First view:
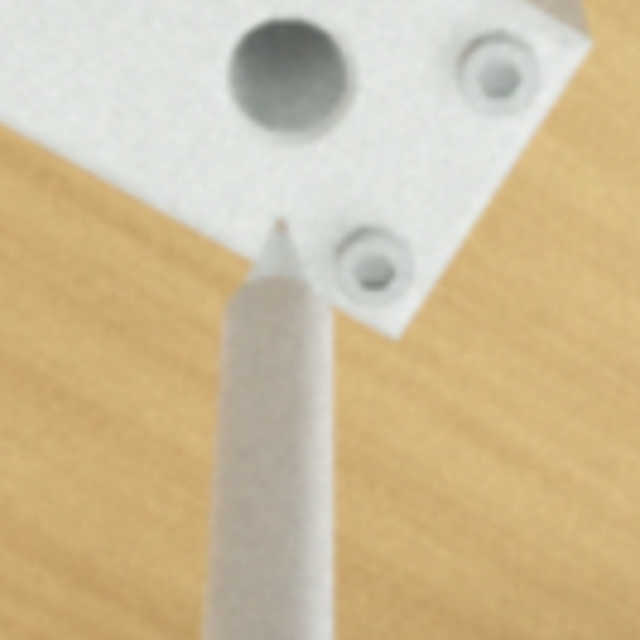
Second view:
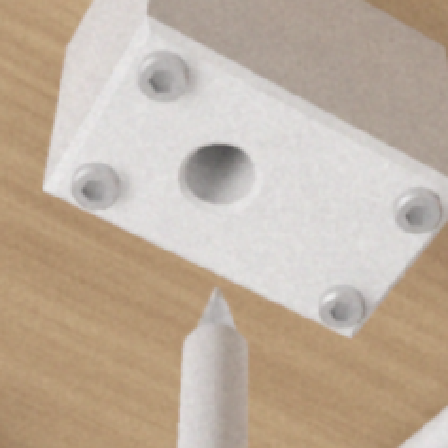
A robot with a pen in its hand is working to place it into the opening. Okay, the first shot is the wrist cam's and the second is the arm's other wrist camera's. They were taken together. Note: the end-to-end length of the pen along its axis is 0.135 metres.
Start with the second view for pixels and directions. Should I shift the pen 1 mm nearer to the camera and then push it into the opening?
Not yet. That move goes the wrong way. Swing the pen's rear end 7 deg further from the camera, pivoting on its leading end. Move the pen 1 mm further from the camera. Then guide it straight in.
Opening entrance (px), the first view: [286, 79]
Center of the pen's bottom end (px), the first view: [280, 220]
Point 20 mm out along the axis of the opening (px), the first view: [282, 171]
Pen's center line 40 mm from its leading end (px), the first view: [270, 547]
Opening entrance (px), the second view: [220, 178]
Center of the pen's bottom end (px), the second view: [217, 290]
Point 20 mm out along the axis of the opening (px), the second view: [218, 263]
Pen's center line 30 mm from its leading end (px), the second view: [213, 428]
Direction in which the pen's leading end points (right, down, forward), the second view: [0.00, -0.59, 0.81]
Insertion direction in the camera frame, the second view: [0.00, -0.68, 0.73]
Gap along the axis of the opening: 27 mm
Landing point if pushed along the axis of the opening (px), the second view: [220, 171]
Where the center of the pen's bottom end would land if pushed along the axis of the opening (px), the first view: [286, 91]
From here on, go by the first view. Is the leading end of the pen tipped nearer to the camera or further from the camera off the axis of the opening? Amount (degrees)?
Nearer, 7 deg
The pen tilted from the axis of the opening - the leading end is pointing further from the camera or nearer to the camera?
Nearer
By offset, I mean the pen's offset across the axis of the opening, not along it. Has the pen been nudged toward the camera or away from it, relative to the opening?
Away from it
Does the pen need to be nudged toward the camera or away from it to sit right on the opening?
Toward it
